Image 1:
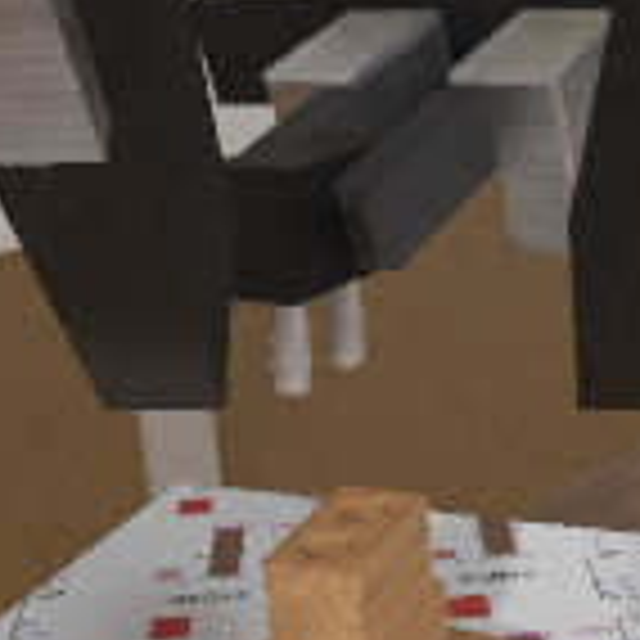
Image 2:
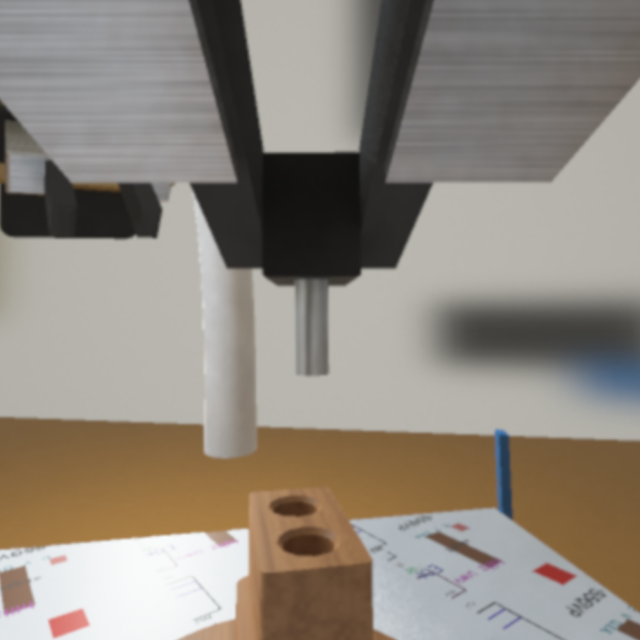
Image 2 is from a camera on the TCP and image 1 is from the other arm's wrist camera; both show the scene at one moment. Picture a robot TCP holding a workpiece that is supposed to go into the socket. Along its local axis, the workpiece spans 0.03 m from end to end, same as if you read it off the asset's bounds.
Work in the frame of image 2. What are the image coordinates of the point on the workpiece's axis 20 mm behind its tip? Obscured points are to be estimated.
(311, 239)

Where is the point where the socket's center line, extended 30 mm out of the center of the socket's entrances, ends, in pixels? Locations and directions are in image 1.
(330, 316)

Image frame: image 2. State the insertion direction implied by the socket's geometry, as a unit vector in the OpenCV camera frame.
[0.00, 0.99, -0.10]

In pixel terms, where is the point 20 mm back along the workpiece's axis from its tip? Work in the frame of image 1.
(309, 226)

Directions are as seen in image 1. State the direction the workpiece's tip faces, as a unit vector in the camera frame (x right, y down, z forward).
[0.06, 0.94, 0.33]

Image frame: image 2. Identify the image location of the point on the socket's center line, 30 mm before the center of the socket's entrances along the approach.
(300, 316)

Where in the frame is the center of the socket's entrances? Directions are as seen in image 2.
(301, 521)

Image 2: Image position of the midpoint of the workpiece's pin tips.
(312, 368)

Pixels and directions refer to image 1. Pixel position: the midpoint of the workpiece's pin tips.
(321, 374)

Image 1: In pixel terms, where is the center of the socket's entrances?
(347, 526)

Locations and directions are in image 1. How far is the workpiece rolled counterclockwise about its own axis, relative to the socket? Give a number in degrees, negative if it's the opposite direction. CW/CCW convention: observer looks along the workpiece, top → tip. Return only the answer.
-10

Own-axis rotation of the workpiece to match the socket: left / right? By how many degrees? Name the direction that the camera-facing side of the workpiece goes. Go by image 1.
10 deg right

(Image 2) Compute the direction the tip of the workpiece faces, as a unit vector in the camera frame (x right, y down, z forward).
[0.00, 0.99, -0.10]

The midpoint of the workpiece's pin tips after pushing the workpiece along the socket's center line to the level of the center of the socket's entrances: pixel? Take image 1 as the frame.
(334, 526)

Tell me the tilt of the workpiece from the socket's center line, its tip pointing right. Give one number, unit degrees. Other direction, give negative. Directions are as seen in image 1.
0

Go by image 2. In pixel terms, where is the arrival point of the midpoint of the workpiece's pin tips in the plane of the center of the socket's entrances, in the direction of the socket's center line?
(312, 519)

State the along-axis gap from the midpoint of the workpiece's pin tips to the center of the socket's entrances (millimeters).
22

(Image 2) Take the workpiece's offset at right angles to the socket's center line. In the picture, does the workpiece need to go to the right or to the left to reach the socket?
It needs to go to the left.

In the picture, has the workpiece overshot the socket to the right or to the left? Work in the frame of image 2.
It has overshot to the right.
